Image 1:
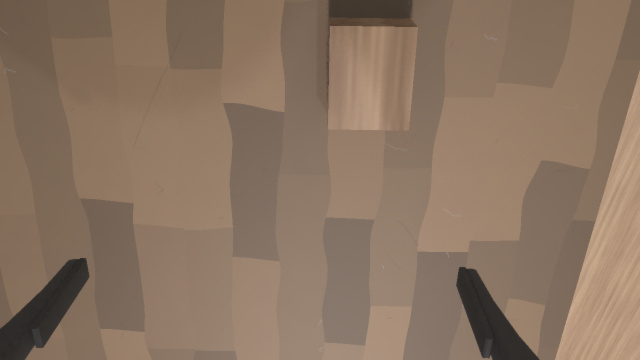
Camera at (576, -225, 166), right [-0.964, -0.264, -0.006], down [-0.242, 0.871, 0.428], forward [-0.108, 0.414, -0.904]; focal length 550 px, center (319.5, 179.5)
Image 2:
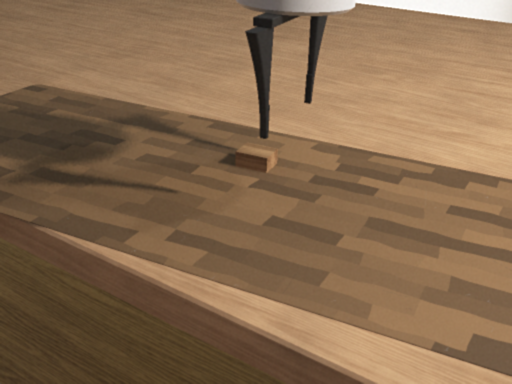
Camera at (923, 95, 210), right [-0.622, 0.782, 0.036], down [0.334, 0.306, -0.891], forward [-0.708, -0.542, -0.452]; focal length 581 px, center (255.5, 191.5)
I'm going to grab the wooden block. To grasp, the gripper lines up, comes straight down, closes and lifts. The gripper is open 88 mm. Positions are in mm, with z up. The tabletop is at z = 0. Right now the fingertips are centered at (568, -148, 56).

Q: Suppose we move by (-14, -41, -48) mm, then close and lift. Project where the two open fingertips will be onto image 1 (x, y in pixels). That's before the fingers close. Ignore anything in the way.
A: (215, 68) and (519, 76)

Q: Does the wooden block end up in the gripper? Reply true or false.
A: true
